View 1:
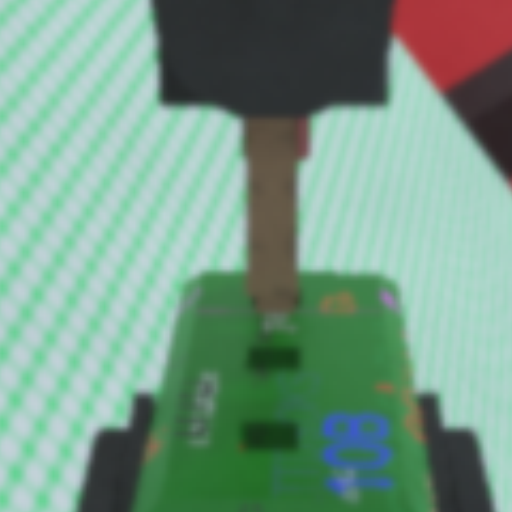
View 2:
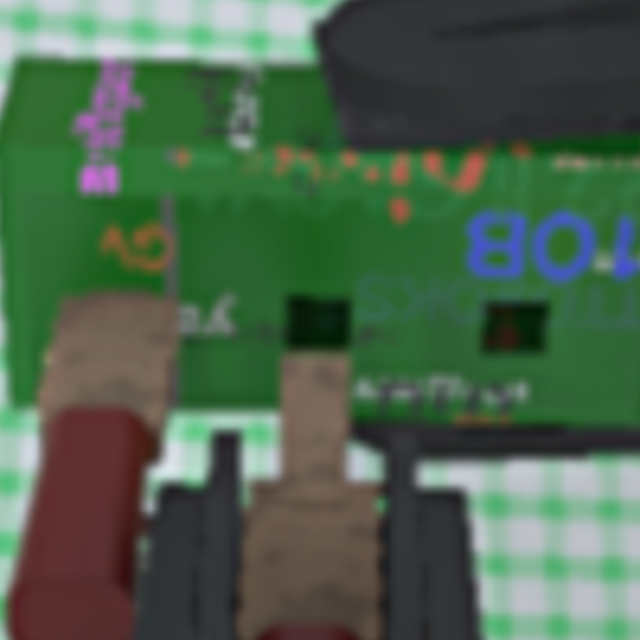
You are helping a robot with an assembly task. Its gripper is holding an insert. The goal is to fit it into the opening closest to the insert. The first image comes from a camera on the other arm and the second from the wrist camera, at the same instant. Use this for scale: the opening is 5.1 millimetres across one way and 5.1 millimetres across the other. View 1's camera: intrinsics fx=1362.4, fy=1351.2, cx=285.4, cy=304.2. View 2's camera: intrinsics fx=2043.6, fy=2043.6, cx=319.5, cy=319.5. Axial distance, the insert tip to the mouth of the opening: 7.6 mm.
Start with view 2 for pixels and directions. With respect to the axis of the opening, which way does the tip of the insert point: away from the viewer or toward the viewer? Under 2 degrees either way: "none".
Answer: none
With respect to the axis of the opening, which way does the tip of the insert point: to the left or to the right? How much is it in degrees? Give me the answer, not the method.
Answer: 0.0 degrees
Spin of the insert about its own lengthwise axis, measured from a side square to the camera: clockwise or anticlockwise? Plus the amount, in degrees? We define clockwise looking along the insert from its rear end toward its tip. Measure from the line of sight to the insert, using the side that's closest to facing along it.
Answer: Unclear from this view: somewhere between 16.0 degrees clockwise and 13.0 degrees anticlockwise. I'd look again from closer, or from another side.
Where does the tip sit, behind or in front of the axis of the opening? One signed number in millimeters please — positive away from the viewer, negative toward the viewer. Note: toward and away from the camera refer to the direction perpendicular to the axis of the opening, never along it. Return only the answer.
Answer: 0.0
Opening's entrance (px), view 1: x=273, y=359
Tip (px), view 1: x=272, y=286
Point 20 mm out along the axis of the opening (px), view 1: x=272, y=160
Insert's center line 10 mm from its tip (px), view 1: x=272, y=185
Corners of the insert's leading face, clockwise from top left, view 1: x=248, y=276, x=298, y=276, x=298, y=296, x=245, y=296
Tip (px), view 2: x=314, y=381
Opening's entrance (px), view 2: x=317, y=324
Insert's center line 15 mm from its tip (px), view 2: x=311, y=509
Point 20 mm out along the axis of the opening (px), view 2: x=314, y=485
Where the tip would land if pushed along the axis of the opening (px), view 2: x=316, y=324
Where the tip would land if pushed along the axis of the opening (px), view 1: x=272, y=358
